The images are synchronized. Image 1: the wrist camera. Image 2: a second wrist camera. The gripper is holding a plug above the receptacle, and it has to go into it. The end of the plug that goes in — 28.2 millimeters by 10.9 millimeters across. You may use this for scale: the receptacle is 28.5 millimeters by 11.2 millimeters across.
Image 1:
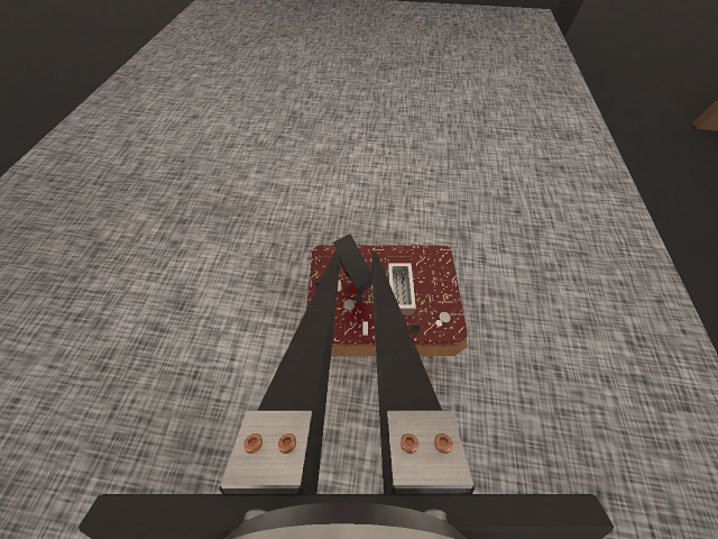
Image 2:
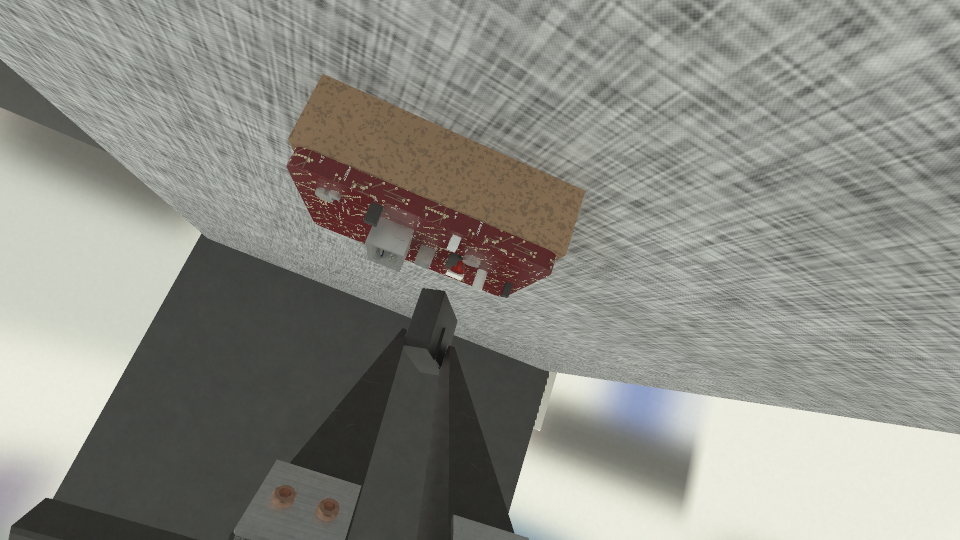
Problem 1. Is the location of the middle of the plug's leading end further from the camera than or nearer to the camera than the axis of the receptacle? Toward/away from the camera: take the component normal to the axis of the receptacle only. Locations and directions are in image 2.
further
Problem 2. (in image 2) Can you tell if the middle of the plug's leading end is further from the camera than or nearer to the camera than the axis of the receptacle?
further
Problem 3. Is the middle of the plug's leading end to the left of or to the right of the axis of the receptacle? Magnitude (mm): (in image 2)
right, 30.7 mm
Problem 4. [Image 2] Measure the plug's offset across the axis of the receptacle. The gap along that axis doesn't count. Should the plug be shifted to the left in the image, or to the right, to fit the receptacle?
It should be shifted to the left.
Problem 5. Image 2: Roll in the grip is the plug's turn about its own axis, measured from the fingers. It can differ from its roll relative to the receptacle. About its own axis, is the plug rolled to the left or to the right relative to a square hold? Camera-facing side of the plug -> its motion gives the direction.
left
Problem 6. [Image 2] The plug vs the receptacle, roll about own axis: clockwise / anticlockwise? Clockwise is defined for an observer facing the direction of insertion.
anticlockwise
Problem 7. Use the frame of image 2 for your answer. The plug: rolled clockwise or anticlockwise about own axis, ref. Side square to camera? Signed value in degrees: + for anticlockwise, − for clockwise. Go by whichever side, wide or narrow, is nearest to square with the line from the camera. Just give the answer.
21
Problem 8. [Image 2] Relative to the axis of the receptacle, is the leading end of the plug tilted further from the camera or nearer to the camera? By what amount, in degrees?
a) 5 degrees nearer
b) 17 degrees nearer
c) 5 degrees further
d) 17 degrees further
d
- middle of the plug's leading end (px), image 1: (355, 270)
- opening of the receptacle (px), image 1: (401, 284)
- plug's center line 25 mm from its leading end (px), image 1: (353, 261)
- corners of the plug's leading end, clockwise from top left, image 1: (338, 255), (353, 248), (372, 285), (357, 293)
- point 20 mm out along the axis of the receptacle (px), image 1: (405, 270)
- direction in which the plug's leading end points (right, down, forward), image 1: [0.02, 0.23, 0.97]
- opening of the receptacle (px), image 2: (384, 258)
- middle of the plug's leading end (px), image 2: (440, 305)
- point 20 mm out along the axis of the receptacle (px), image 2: (365, 300)
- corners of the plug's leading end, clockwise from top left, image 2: (421, 287), (445, 290), (458, 321), (436, 318)
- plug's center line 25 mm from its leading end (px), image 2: (424, 356)
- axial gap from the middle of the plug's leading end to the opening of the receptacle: 9.5 mm
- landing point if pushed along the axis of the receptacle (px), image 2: (447, 286)
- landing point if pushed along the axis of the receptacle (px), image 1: (355, 277)
